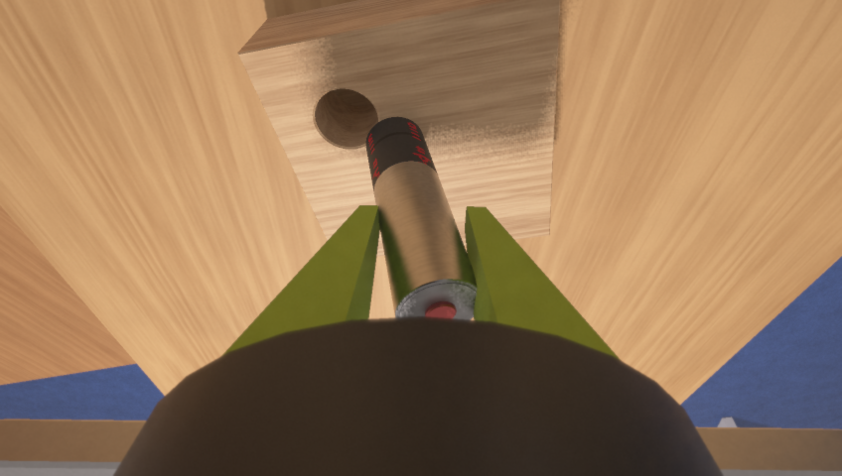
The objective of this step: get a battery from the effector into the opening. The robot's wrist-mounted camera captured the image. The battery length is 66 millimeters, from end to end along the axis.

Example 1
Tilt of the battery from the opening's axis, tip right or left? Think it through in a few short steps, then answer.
Tip at (394, 143)
50 mm back along its center line: (425, 257)
If it were straight, that would be at (383, 259)
The difference has a component of 40.5 px right
At about 4.36 px/mm, that's 40.5 / 4.36 = 9.3 mm
Its tail end leans asin(9.3 / 50) = 11° that way, so its tip points left
So: Left

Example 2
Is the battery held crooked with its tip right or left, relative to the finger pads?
Left

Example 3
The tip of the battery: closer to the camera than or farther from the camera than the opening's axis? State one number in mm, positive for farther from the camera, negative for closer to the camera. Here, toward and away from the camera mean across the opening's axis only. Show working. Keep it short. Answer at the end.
Tip at (394, 143), opening at (346, 120)
Gap along the axis ≈ 1.7 mm
Pushed straight in, it lands at (395, 140)
Its miss has a component of 8.8 px farther from the camera
Scale that way ≈ 2.85 px/mm
Offset = 8.8 / 2.85 = 3.1 mm
So: 3.1

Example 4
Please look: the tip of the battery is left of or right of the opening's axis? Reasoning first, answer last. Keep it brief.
Tip at (394, 143), opening at (346, 120)
Gap along the axis ≈ 1.7 mm
Pushed straight in, it lands at (395, 140)
Its miss has a component of 51.5 px right
Scale that way ≈ 3.26 px/mm
Offset = 51.5 / 3.26 = 15.8 mm
So: Right
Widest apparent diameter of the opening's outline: 66 px
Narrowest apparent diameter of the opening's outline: 56 px
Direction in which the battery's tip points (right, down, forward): [-0.18, -0.68, 0.71]
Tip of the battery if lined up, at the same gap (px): (345, 123)
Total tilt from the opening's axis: 11°
